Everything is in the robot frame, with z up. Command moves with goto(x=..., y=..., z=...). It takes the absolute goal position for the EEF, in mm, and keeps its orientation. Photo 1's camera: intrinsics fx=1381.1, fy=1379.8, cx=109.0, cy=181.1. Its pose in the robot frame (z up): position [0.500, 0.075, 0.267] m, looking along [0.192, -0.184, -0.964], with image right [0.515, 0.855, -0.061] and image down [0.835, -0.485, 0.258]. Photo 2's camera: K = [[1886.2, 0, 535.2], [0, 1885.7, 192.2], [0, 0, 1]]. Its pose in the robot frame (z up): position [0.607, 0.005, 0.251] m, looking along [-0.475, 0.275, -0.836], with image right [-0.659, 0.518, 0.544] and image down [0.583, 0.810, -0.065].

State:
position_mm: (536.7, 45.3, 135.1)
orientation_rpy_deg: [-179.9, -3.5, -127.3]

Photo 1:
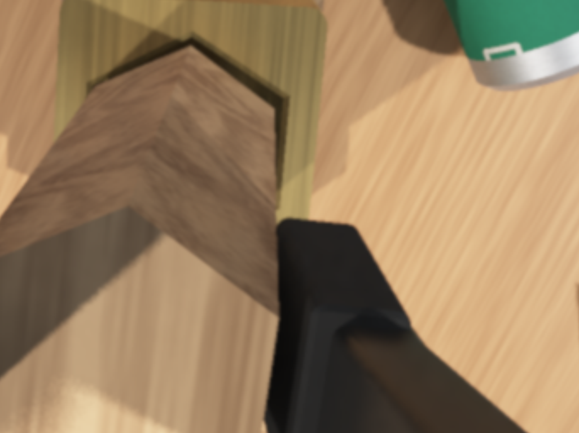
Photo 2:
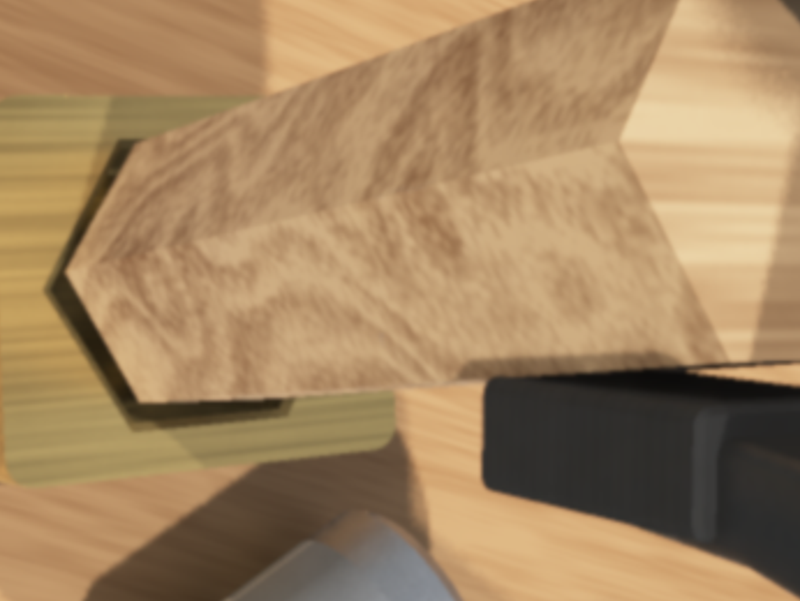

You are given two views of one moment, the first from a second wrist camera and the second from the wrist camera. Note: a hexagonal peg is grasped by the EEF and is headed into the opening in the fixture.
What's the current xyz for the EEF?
(536.7, 45.3, 135.1)

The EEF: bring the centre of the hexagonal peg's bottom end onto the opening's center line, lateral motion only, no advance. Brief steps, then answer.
Now at (536.7, 45.3, 135.1)
Move by (0.5, 0.8, 0.0)
x: 536.7 + 0.5 = 537.2
y: 45.3 + 0.8 = 46.1
z: 135.1 + 0.0 = 135.1
Final answer: goto(x=537.2, y=46.1, z=135.1)

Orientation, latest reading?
[-179.9, -3.5, -127.3]

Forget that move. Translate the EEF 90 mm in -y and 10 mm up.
goto(x=536.7, y=-44.7, z=145.1)
